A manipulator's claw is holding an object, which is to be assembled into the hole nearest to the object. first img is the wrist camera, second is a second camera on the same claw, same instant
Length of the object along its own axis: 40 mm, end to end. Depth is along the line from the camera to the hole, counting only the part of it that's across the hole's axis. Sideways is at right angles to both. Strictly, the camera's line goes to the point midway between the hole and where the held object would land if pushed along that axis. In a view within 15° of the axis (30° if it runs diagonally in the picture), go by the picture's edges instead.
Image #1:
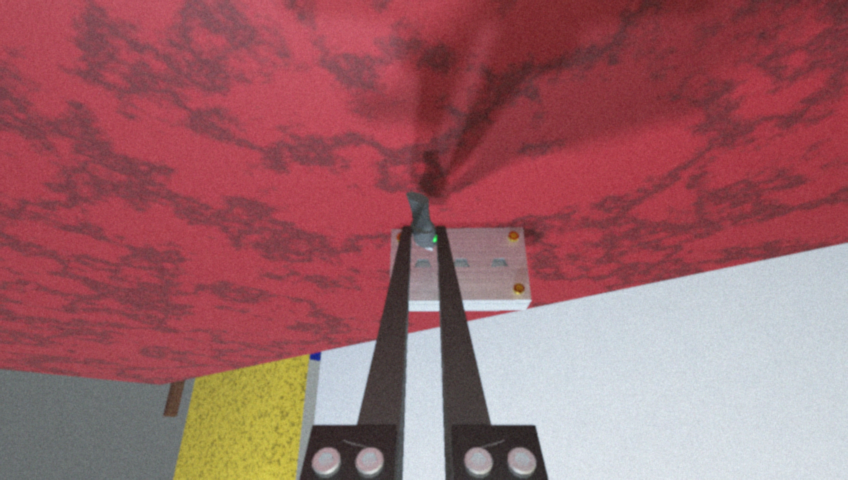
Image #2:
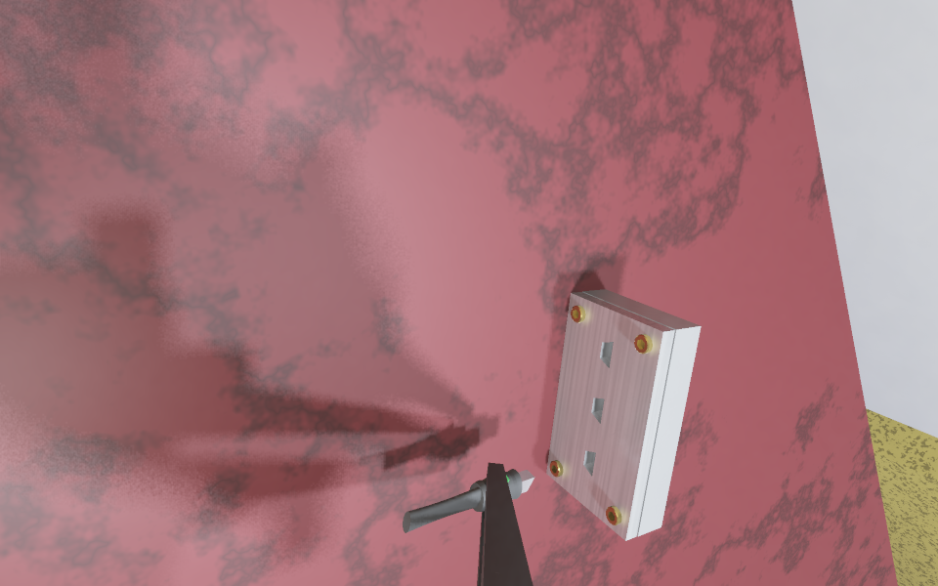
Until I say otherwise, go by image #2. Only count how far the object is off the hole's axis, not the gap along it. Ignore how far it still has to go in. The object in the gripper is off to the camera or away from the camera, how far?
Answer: To the camera, 3.5 mm.
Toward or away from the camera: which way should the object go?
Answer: Away from the camera
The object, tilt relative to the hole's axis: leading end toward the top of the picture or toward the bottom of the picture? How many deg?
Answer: Up, 3°
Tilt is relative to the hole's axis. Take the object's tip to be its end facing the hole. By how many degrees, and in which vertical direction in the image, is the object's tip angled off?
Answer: 3° up
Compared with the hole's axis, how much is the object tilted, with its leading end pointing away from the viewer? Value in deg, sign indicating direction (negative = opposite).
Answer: -2
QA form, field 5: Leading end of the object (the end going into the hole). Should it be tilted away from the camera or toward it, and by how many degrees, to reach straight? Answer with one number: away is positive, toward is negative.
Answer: 2°
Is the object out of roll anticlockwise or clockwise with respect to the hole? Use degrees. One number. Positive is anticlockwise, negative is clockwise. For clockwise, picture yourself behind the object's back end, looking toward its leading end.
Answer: -24
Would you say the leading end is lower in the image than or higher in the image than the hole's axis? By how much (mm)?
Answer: 0.0 mm
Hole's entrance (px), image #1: (422, 263)
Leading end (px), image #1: (426, 244)
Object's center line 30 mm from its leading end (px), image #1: (420, 210)
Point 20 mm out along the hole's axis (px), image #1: (421, 246)
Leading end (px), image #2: (528, 478)
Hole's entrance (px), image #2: (589, 461)
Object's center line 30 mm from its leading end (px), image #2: (439, 510)
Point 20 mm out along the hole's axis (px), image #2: (540, 475)
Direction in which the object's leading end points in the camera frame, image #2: [0.86, -0.12, 0.50]
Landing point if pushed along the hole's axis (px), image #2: (595, 459)
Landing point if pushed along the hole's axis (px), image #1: (427, 268)
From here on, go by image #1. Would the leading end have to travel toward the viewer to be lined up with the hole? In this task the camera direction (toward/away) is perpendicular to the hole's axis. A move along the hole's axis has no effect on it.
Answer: No
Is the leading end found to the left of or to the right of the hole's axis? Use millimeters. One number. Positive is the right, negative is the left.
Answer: 2.1
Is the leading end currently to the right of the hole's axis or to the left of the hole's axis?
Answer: Right
